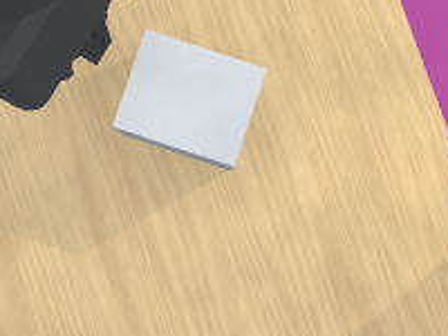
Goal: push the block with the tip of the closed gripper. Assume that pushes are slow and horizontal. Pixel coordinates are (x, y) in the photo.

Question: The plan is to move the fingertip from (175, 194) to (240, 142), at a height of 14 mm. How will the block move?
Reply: It slides, and turns counterclockwise by about 35° (seen from above).
